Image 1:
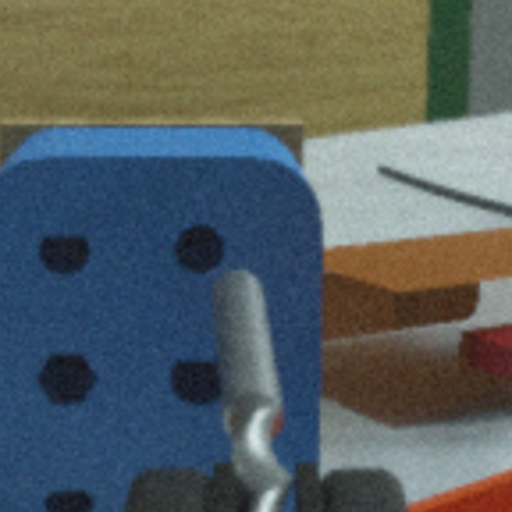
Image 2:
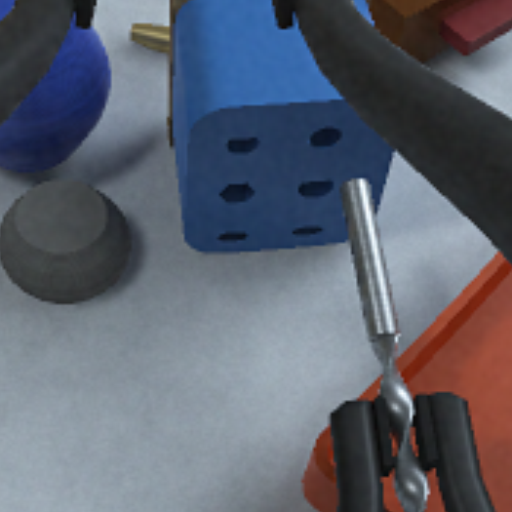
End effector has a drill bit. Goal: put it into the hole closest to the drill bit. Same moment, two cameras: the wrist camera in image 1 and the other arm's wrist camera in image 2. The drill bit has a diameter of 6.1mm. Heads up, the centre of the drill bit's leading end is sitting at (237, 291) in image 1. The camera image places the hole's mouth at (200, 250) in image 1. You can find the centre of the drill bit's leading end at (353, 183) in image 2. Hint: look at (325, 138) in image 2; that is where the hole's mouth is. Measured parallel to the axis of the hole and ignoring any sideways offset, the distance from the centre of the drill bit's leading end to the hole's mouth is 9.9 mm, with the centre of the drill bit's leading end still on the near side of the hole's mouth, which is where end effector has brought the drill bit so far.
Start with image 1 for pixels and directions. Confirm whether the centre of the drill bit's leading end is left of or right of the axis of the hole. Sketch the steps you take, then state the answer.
Leading end at (237, 291), hole at (200, 250)
Gap along the axis ≈ 9.9 mm
Pushed straight in, it lands at (233, 274)
Its miss has a component of 33.4 px right
Scale that way ≈ 7.79 px/mm
Offset = 33.4 / 7.79 = 4.3 mm
Final answer: Right
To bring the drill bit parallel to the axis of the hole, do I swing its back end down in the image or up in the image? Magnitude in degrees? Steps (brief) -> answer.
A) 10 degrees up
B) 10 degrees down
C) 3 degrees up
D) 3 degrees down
Leading end at (237, 291)
50 mm back along its center line: (264, 503)
If it were straight, that would be at (262, 412)
The difference has a component of 94.4 px down in the image
At about 10.52 px/mm, that's 94.4 / 10.52 = 9.0 mm
Its back end leans asin(9.0 / 50) = 10° that way, so its leading end points up in the image
Final answer: A
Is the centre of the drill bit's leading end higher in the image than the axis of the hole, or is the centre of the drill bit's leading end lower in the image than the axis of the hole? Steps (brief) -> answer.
Leading end at (237, 291), hole at (200, 250)
Gap along the axis ≈ 9.9 mm
Pushed straight in, it lands at (233, 274)
Its miss has a component of 25.1 px down in the image
Scale that way ≈ 7.63 px/mm
Offset = 25.1 / 7.63 = 3.3 mm
Final answer: Lower
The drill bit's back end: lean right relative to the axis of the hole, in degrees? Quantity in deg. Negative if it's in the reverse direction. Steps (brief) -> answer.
Leading end at (237, 291)
50 mm back along its center line: (264, 503)
If it were straight, that would be at (262, 412)
The difference has a component of 2.3 px right
At about 10.99 px/mm, that's 2.3 / 10.99 = 0.2 mm
Its back end leans asin(0.2 / 50) = 0° that way
Final answer: 0
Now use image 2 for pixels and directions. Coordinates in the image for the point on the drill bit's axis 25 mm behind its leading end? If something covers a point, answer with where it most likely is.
(376, 296)
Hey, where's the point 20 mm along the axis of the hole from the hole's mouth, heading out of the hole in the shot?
(344, 216)
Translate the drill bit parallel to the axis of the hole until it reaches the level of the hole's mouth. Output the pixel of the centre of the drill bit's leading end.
(344, 146)
